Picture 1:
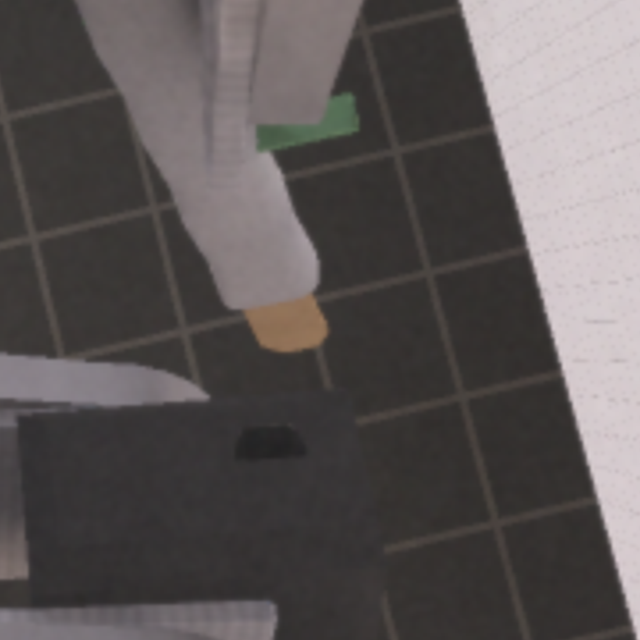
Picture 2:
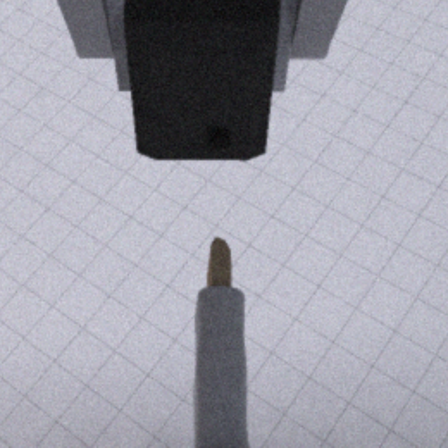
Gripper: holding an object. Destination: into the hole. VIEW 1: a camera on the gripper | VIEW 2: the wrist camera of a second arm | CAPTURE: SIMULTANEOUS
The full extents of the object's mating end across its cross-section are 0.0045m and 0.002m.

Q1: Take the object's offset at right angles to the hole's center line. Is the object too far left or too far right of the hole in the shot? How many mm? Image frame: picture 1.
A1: Right, 1.6 mm
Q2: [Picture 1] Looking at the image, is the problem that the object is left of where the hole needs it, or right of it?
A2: It's right of it.
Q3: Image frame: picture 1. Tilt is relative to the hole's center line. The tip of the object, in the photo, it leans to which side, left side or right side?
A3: right
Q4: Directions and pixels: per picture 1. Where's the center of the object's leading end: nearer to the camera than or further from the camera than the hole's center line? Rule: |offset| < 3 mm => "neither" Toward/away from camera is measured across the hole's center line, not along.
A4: neither
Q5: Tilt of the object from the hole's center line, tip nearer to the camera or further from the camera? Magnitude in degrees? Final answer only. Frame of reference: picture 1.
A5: further, 4.6 deg
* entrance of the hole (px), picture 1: (269, 441)
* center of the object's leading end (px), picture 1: (300, 342)
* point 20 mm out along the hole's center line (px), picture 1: (281, 259)
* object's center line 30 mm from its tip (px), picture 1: (161, 48)
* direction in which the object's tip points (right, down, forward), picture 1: [0.36, 0.64, 0.68]
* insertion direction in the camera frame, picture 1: [0.06, 0.71, 0.71]
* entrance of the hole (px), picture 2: (218, 139)
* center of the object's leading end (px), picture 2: (219, 245)
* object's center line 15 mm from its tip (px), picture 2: (219, 376)
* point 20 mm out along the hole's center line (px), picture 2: (220, 326)
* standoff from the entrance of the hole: 11.2 mm
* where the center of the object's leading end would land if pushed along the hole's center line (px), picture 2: (218, 147)
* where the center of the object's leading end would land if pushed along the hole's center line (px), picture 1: (292, 439)
